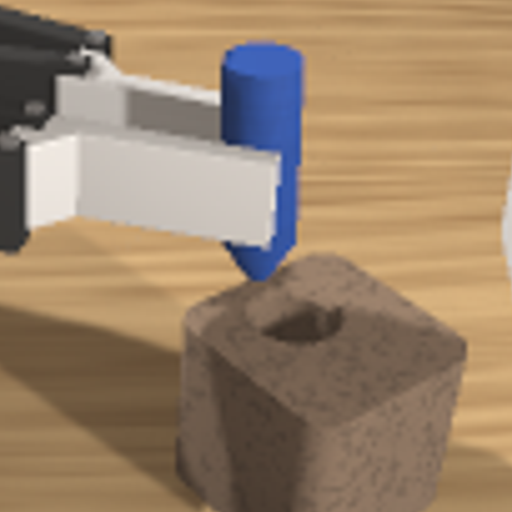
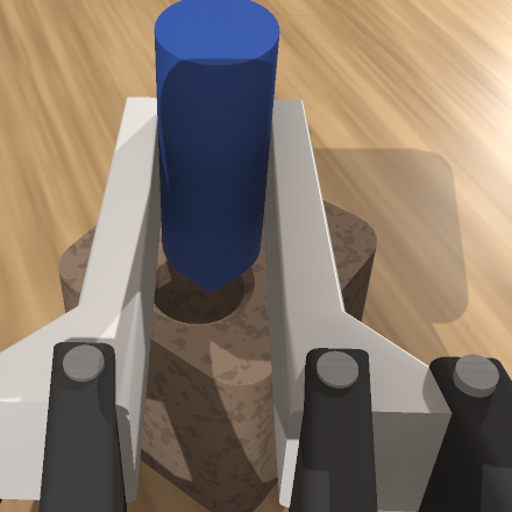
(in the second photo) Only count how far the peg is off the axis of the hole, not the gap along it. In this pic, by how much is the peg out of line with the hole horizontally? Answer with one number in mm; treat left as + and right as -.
-3 mm
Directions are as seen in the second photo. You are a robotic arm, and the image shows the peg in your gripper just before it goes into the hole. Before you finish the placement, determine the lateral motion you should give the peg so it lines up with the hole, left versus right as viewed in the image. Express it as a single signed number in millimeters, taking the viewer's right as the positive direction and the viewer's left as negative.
-3 mm
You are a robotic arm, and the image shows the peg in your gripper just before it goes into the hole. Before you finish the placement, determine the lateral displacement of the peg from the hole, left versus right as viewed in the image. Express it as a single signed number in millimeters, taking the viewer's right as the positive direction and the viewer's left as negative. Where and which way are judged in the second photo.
+3 mm
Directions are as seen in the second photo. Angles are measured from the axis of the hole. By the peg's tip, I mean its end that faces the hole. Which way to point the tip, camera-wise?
Toward the camera.
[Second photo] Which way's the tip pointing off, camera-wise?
Away from the camera.
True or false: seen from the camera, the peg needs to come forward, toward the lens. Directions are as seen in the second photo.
False
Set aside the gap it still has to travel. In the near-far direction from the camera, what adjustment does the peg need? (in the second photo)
Move it farther from the camera.
